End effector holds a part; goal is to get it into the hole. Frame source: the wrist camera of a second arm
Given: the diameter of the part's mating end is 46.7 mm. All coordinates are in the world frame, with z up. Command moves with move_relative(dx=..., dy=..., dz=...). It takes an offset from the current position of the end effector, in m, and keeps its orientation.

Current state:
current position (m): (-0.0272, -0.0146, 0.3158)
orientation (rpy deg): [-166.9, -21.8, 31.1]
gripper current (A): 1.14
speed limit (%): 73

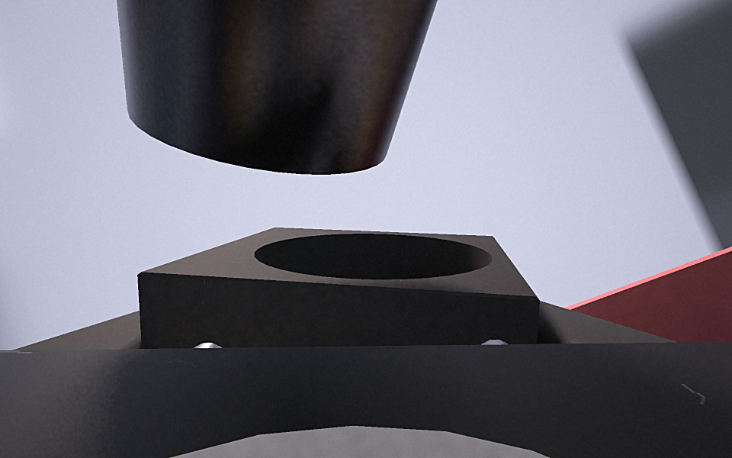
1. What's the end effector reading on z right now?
0.3158
